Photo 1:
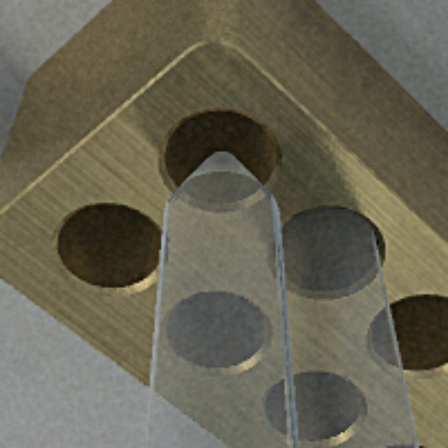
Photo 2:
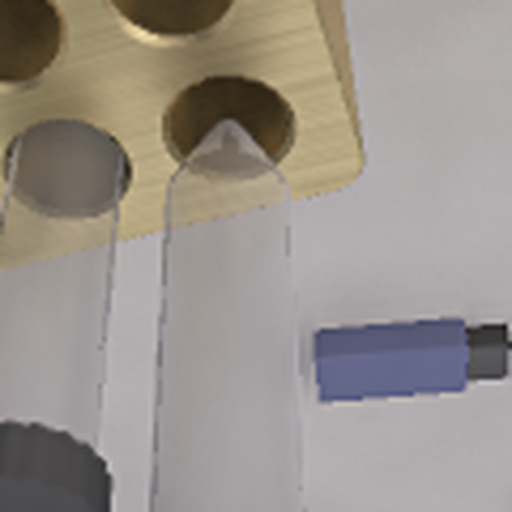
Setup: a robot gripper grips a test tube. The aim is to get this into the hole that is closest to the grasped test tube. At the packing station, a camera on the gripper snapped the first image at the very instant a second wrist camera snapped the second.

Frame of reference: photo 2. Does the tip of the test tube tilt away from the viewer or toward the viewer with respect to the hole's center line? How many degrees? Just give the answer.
0°

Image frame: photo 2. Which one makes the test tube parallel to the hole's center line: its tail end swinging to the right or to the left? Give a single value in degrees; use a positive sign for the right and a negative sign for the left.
0

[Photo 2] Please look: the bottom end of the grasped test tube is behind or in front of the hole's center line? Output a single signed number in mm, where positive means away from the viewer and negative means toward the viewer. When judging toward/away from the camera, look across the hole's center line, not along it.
+0.3

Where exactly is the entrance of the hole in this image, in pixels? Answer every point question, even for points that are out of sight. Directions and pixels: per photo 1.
(220, 161)

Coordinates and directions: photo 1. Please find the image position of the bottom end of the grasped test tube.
(221, 162)

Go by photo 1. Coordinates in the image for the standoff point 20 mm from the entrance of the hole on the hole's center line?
(219, 238)

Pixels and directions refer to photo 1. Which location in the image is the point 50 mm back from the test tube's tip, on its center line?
(221, 395)

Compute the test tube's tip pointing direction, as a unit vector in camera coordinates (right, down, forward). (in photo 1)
[0.00, -0.48, 0.88]

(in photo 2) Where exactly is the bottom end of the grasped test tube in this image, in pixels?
(228, 131)

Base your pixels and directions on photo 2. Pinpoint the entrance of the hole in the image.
(228, 129)

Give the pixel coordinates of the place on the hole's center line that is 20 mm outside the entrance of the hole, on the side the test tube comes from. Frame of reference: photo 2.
(229, 219)

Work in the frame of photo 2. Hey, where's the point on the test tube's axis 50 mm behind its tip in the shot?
(227, 390)

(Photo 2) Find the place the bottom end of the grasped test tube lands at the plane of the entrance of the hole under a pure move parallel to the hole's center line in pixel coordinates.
(228, 131)

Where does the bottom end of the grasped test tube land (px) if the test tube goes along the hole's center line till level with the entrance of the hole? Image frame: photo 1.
(221, 161)

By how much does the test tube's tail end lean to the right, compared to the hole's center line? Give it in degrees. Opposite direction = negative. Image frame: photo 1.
0

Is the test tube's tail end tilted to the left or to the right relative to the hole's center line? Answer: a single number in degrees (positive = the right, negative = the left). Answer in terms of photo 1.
0
